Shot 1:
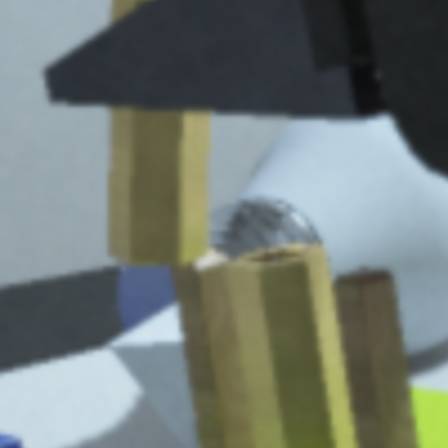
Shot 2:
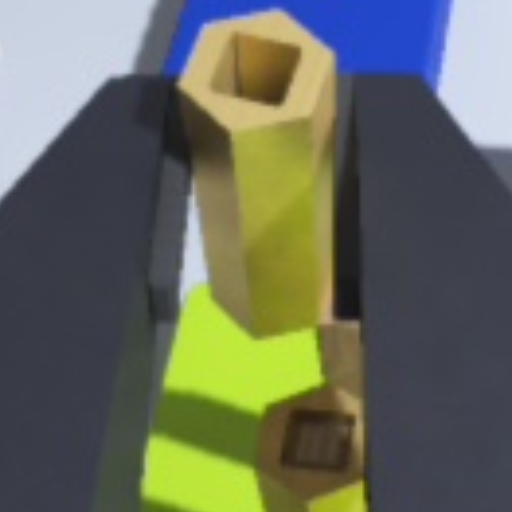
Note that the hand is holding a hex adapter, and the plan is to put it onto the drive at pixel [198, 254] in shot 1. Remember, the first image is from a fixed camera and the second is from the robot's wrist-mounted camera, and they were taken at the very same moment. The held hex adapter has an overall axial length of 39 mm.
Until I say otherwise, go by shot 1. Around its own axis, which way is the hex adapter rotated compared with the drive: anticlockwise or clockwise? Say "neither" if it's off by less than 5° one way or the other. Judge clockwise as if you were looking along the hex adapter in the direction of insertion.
Clockwise
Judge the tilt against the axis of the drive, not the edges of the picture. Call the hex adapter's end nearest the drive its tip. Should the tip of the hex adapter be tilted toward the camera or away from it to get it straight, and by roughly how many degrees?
Toward the camera, 4°
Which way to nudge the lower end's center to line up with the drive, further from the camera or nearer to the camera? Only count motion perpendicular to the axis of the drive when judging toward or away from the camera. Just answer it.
Further
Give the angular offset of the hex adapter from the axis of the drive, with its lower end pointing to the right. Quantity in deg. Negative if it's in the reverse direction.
-10
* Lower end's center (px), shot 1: (157, 256)
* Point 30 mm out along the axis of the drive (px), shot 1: (165, 49)
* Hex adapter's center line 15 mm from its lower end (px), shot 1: (159, 153)
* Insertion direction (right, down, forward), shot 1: [0.12, 0.98, 0.15]
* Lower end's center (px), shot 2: (273, 286)
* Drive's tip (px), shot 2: (344, 293)
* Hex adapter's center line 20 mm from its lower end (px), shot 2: (265, 185)
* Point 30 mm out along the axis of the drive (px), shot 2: (316, 95)
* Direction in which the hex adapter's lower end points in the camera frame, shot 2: [0.06, 0.58, 0.81]
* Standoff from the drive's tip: 2 mm
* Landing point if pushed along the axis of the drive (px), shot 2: (275, 295)
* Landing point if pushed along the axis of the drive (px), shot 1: (159, 267)
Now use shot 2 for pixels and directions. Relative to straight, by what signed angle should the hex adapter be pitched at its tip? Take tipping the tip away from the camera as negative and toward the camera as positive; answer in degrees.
+10°
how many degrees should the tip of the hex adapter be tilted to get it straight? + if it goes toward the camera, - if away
+10°
